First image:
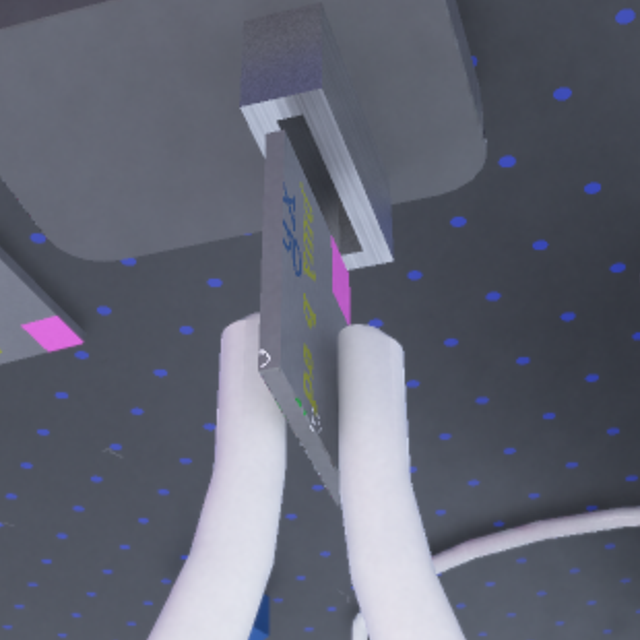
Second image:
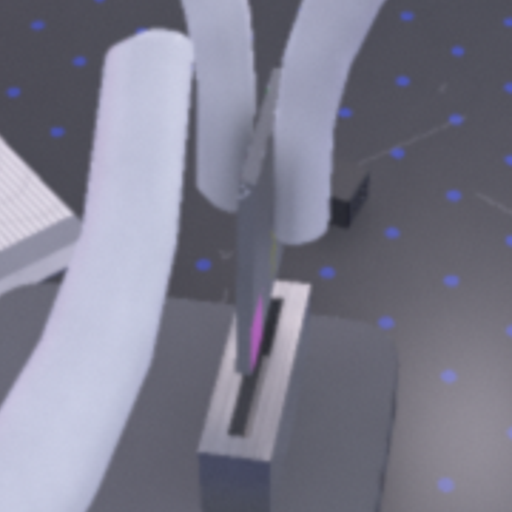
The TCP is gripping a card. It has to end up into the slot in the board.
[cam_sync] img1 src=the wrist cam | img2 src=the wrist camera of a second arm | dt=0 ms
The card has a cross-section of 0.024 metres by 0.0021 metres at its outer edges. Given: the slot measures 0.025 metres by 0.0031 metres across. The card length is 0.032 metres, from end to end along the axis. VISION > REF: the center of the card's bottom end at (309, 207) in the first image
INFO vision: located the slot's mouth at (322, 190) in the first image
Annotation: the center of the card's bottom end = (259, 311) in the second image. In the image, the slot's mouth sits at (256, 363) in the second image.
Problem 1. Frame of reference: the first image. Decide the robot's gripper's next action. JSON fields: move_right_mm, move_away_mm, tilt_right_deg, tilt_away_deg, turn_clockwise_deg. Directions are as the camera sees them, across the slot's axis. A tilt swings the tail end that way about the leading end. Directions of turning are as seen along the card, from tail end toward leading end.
{"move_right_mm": 1.5, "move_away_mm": 3.8, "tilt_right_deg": 0, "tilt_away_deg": 4, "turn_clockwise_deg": 0}

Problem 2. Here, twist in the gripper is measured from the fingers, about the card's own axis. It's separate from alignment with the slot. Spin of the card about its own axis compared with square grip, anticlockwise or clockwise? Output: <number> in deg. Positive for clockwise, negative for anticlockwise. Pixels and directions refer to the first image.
-28.8

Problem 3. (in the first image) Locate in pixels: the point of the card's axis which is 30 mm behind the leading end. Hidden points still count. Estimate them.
(310, 425)

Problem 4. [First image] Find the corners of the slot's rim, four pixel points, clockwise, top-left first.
(276, 120), (303, 114), (363, 251), (339, 255)

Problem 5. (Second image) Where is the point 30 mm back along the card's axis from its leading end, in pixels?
(264, 134)

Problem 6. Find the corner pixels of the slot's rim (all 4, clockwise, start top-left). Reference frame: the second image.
(262, 295), (284, 298), (250, 438), (226, 435)

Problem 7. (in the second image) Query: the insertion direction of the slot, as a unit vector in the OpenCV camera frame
[-0.03, 0.77, 0.64]

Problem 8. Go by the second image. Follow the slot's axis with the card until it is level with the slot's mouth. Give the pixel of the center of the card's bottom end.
(260, 341)

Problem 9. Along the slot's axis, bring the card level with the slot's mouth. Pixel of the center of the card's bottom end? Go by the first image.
(309, 168)
